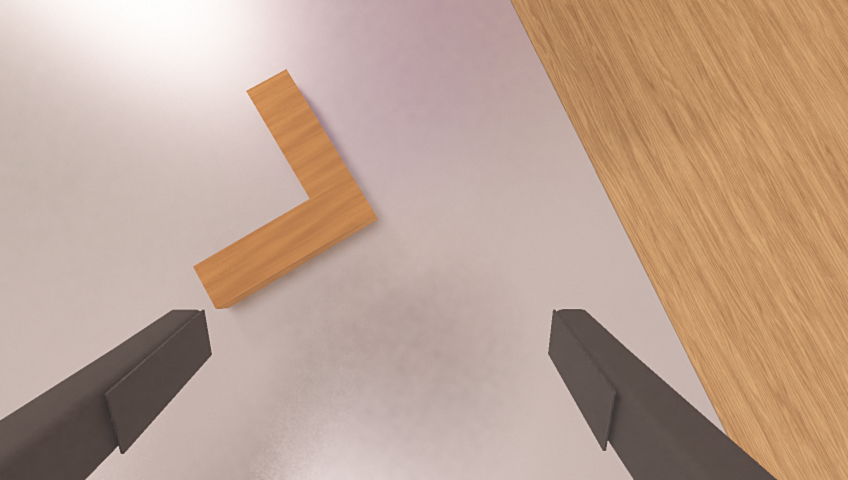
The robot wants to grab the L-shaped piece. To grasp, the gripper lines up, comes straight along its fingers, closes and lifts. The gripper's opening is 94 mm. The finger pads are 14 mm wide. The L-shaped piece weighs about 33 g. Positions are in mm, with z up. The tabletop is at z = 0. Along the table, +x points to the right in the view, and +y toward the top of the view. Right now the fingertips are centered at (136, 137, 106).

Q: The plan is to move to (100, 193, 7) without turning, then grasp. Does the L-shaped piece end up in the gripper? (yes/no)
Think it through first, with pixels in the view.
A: Open fingertips: (245, 211) and (418, 211)
Their height above the table: 7 mm
Way in: clear.
The fingers overlap it by 10 mm from their tips.
Width at the pads: 56 mm
Once gripped, the pads press on it about 25° from head-on.
Weight: about 33 g
Center of mass: (294, 195)
The pads can hold that.
Answer: yes

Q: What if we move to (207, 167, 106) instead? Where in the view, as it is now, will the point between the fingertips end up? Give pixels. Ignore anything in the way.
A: (627, 224)

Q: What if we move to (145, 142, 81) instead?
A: (413, 310)
